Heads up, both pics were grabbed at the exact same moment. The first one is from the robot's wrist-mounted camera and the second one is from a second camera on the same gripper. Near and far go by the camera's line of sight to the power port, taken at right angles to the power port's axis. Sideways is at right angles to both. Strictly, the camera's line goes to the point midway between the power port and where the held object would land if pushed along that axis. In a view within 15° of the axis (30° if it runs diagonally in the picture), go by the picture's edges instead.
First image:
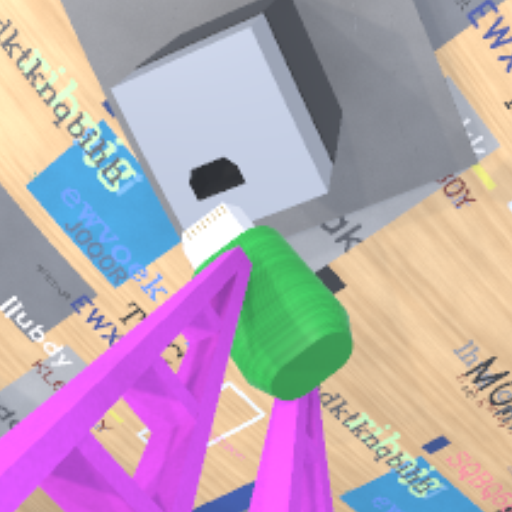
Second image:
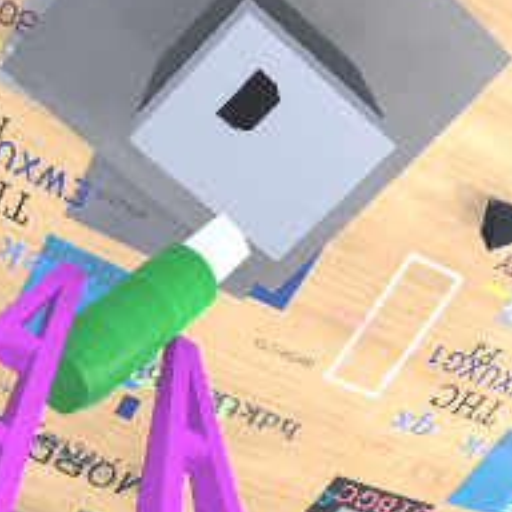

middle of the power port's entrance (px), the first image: (214, 177)
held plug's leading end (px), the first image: (212, 230)
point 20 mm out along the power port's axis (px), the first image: (199, 205)
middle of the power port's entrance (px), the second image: (251, 103)
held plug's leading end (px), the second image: (220, 249)
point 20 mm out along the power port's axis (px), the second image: (252, 129)
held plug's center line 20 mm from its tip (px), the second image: (159, 300)
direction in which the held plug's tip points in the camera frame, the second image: [0.52, -0.29, 0.80]
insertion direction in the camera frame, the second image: [-0.02, -0.24, 0.97]
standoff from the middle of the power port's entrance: 54.1 mm
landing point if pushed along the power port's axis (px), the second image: (225, 152)
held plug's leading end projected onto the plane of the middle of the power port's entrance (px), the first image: (251, 148)
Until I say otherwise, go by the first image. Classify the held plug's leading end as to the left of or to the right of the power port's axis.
right
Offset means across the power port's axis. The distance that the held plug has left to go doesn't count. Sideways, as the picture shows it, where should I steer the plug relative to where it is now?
Further left
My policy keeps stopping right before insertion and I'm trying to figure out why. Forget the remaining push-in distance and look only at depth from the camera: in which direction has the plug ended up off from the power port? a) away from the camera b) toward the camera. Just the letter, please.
b
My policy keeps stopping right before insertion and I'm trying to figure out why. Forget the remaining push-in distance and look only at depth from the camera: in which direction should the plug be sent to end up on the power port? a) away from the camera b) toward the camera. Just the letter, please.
a
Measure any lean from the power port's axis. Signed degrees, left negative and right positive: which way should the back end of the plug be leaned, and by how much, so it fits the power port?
-32°
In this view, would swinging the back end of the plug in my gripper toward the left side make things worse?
No
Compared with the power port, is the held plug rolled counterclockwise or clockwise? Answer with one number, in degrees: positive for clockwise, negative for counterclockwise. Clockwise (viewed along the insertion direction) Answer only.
-5
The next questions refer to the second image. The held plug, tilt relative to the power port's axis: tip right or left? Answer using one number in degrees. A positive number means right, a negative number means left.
33
